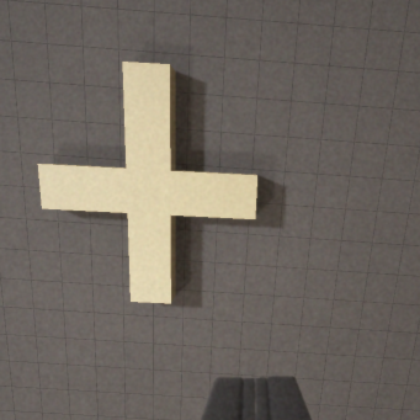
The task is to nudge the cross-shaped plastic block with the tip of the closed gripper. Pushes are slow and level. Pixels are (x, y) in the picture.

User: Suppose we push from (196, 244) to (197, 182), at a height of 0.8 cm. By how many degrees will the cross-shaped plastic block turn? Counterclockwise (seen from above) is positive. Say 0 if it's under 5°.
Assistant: 20
